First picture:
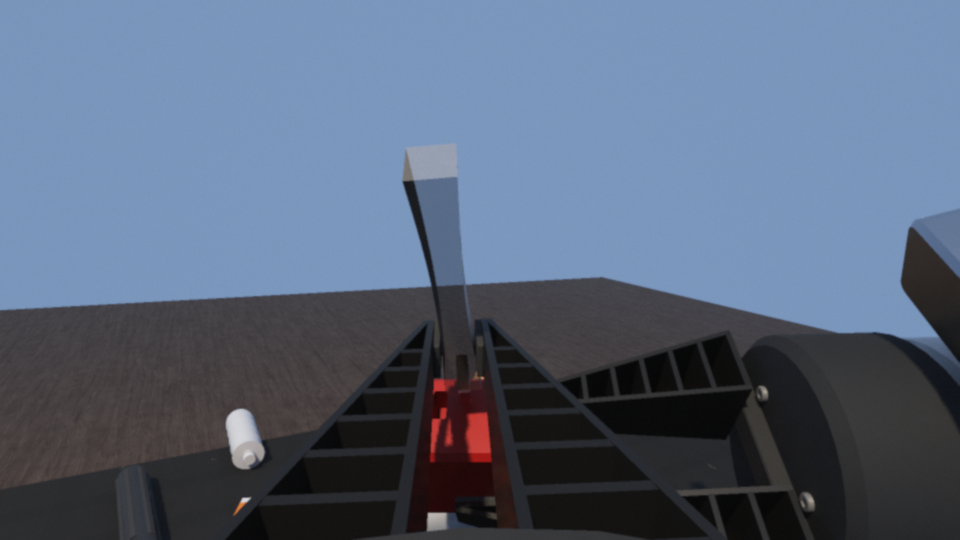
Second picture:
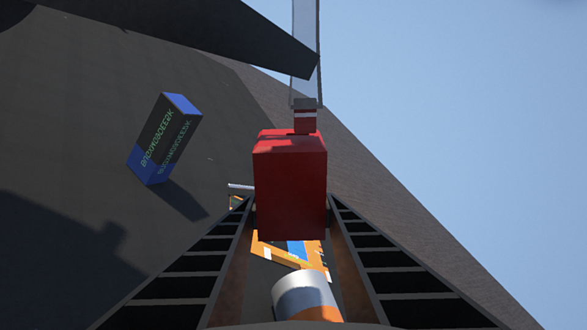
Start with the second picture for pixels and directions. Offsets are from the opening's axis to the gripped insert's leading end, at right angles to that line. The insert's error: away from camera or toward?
Toward the camera.
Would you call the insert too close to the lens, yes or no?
Yes
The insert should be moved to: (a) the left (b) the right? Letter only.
a
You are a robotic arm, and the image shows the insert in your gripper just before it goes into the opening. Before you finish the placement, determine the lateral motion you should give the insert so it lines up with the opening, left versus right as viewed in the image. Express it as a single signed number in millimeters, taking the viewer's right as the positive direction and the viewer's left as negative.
-2.9 mm
